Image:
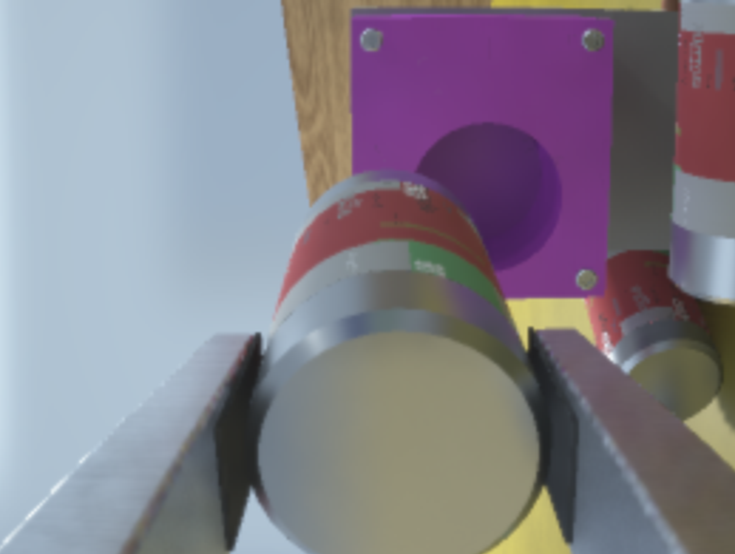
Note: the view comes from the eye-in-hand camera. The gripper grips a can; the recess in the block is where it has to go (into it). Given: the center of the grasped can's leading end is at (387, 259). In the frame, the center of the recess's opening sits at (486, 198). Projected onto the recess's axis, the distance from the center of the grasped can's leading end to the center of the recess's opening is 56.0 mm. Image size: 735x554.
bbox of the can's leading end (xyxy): [304, 177, 470, 337]
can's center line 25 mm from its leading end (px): (389, 301)
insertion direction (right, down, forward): [-0.05, -0.25, 0.97]
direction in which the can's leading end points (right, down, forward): [-0.07, -0.28, 0.96]
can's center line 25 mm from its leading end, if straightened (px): (387, 297)
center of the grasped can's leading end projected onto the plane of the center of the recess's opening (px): (388, 201)

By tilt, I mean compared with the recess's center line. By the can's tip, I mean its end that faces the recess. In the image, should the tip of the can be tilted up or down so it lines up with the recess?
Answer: down

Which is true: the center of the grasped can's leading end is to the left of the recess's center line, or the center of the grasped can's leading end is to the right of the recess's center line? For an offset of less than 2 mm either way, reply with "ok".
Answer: left

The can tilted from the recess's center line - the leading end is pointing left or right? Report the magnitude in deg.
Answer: 1° left
